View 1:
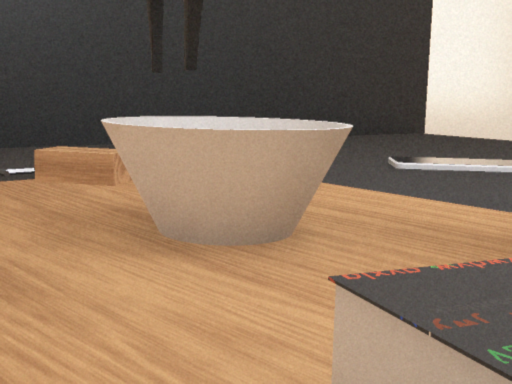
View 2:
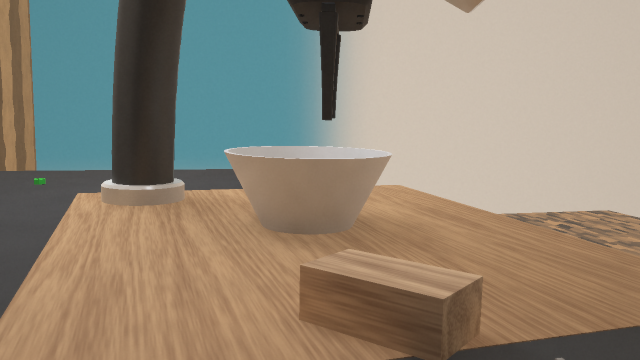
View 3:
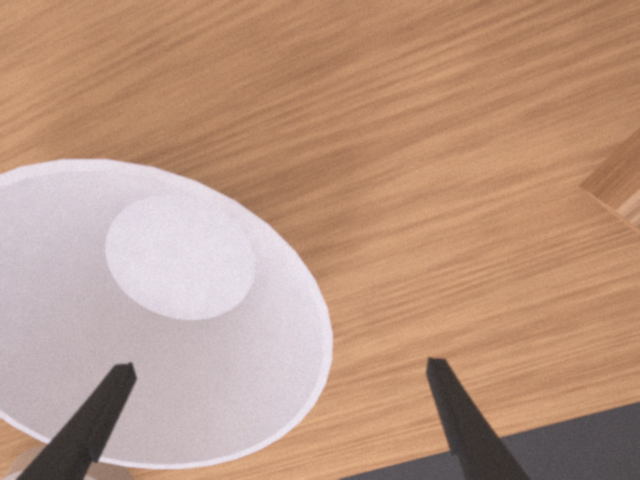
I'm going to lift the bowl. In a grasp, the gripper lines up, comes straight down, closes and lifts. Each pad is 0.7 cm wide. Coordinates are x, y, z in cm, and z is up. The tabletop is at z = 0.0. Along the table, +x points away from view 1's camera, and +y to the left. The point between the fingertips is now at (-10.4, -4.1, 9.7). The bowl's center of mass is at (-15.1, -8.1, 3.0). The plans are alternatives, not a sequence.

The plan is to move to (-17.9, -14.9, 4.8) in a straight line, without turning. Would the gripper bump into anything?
Yes

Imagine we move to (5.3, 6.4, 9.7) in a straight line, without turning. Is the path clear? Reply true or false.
true

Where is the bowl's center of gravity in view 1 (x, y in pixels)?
(227, 182)
